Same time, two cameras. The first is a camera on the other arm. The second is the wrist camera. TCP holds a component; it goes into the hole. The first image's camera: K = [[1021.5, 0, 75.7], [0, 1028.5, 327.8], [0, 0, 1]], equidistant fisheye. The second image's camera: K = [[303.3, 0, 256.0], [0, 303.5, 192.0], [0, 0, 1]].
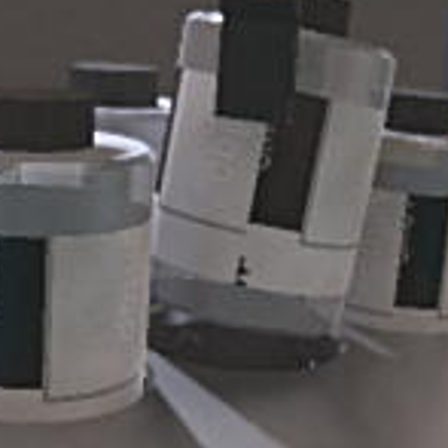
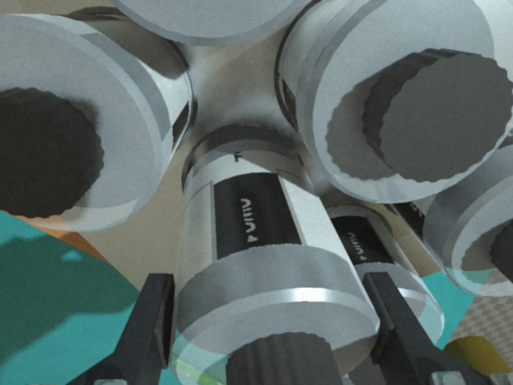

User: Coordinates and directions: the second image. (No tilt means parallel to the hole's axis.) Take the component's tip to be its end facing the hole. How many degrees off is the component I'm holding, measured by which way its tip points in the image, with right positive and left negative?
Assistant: -5.5°

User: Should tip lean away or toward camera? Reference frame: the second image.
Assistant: away

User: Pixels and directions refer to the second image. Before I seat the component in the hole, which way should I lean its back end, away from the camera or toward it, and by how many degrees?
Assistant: Toward the camera, by 6.6 degrees.
